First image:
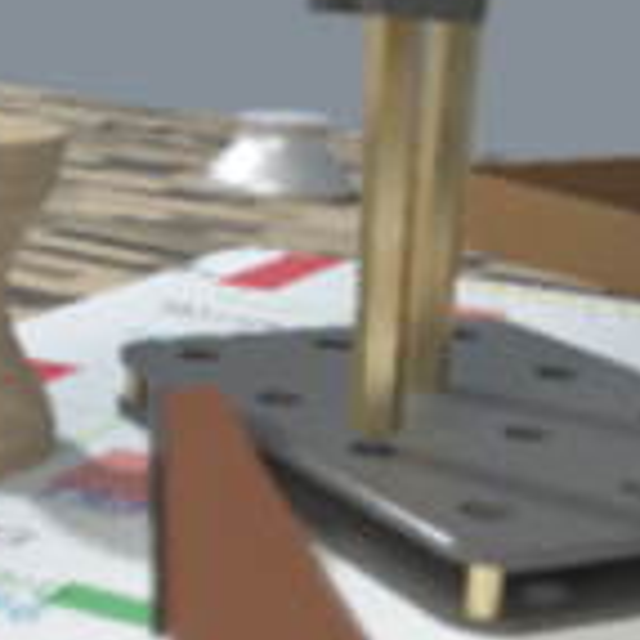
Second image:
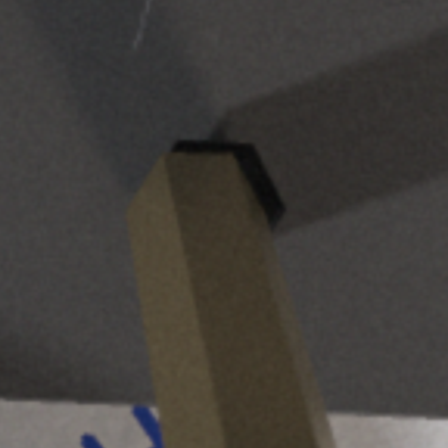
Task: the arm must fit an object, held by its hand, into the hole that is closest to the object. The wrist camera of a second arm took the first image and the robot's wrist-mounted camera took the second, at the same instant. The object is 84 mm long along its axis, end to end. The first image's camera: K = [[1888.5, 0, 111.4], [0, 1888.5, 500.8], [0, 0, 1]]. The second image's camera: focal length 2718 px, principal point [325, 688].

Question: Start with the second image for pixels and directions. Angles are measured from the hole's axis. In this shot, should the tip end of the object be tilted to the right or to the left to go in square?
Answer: It should be tilted to the right.
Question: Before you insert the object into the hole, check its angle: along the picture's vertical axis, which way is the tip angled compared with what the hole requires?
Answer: Up
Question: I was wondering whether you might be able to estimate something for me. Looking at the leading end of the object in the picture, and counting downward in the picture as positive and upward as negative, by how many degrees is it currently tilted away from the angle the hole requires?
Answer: -4°
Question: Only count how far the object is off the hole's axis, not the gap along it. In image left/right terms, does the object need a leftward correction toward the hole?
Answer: No
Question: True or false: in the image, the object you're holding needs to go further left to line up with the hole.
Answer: False
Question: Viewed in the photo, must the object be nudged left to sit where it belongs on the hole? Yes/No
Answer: No
